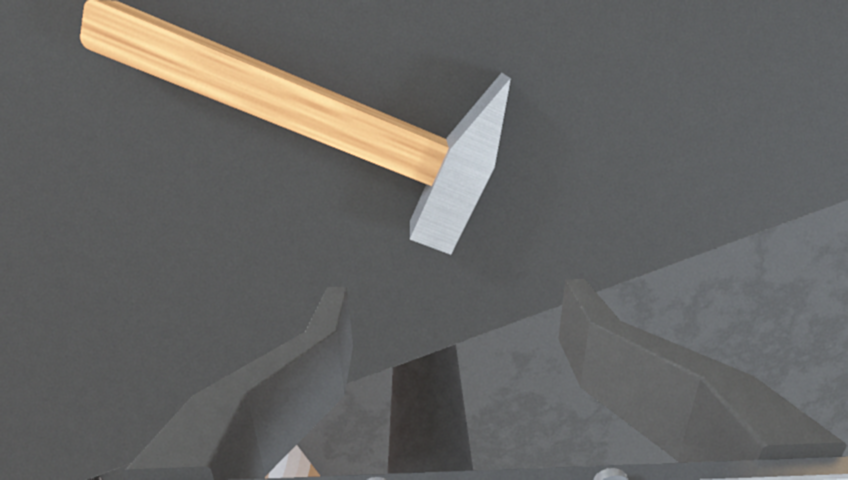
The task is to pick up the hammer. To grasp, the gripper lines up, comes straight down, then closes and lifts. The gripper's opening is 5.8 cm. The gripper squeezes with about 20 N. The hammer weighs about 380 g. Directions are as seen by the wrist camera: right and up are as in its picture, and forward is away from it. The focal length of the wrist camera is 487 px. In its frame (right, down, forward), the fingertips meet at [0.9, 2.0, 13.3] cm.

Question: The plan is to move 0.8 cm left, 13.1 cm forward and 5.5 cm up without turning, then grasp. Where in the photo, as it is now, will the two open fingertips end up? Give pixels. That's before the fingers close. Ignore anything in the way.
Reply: [372, 177] and [479, 173]

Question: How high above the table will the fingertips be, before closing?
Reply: 0.6 cm

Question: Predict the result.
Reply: A finger hits the hammer on the way in.

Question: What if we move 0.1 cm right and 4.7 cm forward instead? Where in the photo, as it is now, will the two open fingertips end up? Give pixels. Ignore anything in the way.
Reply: [372, 297] and [528, 292]

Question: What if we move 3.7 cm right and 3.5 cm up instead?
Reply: [485, 188] and [696, 181]

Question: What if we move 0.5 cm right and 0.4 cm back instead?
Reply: [366, 320] and [585, 313]

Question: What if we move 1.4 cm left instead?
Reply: [298, 318] and [509, 310]
